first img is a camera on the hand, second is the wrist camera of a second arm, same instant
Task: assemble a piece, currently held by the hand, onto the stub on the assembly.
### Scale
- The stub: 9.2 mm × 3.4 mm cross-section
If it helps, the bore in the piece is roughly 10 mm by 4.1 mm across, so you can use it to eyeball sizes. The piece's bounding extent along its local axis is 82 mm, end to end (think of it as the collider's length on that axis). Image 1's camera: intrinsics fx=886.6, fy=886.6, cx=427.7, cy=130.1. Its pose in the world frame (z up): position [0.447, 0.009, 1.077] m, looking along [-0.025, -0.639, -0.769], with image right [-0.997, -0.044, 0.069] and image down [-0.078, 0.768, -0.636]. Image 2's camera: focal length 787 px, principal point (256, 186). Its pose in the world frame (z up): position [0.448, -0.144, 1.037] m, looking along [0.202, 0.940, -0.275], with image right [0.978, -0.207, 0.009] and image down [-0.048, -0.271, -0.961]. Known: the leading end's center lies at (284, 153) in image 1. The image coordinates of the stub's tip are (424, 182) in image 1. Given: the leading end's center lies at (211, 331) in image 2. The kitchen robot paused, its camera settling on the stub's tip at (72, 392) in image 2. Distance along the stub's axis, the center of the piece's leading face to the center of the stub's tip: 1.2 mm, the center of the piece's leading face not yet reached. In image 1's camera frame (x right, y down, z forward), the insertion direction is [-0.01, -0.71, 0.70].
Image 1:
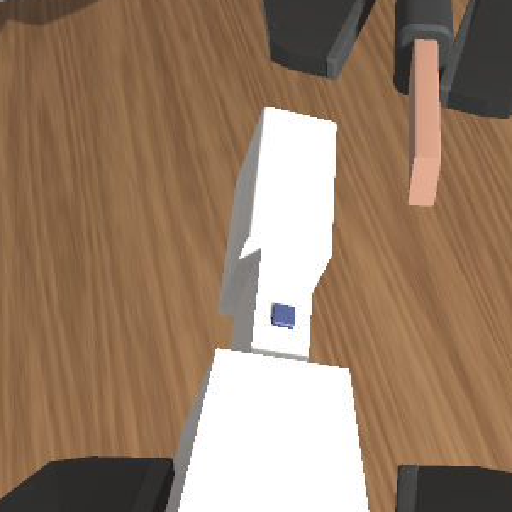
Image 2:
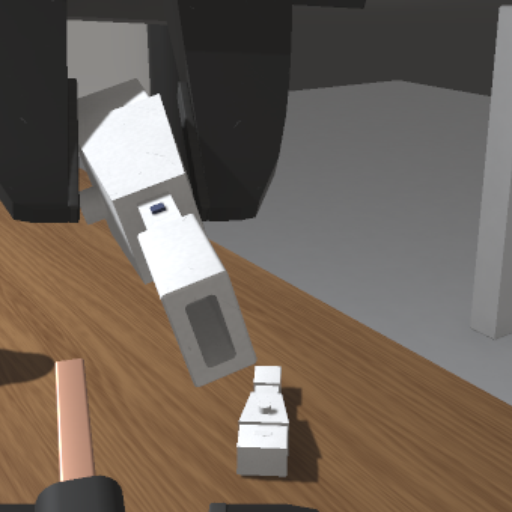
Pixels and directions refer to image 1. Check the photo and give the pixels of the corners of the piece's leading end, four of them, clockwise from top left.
(264, 103), (337, 121), (302, 198), (235, 183)
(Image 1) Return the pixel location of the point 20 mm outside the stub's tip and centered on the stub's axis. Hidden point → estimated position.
(425, 319)
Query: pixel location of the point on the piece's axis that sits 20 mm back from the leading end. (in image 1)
(271, 294)
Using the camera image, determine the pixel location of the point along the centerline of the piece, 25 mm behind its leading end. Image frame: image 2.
(172, 247)
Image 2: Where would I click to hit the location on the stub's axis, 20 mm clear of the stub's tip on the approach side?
(66, 310)
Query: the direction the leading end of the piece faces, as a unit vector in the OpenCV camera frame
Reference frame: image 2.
[0.29, 0.35, -0.89]
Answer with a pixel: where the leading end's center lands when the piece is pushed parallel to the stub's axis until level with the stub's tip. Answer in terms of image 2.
(213, 336)
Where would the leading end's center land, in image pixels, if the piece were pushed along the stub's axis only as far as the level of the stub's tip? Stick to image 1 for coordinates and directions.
(285, 146)
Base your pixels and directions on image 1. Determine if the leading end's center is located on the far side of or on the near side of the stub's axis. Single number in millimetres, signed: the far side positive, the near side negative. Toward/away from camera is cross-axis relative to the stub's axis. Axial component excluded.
-5.1
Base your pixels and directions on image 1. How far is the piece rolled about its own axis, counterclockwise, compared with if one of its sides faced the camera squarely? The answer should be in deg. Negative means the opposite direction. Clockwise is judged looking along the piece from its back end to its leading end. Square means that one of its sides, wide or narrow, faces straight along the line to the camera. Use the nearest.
-12
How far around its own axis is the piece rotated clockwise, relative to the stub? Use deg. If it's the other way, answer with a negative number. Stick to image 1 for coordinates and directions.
16
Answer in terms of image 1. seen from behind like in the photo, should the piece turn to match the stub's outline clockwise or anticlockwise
anticlockwise
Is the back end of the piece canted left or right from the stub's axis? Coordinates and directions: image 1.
Right
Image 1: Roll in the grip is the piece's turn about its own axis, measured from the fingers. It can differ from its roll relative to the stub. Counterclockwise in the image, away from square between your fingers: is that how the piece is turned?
No
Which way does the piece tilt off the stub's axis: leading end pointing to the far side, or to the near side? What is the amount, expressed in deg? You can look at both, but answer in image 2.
0°
